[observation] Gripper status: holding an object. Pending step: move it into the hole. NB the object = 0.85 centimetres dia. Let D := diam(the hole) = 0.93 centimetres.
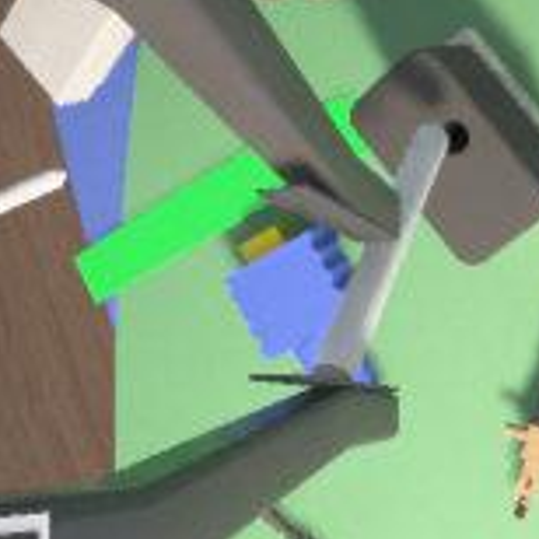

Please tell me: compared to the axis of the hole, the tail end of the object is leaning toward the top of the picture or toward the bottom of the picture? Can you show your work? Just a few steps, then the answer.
Tip at (437, 126)
50 mm back along its center line: (375, 269)
If it were straight, that would be at (351, 160)
The difference has a component of 112.6 px toward the bottom of the picture
At about 4.85 px/mm, that's 112.6 / 4.85 = 23.2 mm
Its tail end leans asin(23.2 / 50) = 28° that way, so its tip points toward the top of the picture
So: Down
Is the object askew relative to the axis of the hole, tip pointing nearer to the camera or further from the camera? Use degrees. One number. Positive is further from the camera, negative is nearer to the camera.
-11
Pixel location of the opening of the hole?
(451, 137)
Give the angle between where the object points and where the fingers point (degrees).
56°
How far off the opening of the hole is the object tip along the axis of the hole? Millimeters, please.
Can't tell exactly at this size: probably 0 to 21 mm. A closer look would help.
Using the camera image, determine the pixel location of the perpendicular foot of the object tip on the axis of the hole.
(440, 142)
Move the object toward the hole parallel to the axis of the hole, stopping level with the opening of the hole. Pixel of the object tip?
(449, 121)
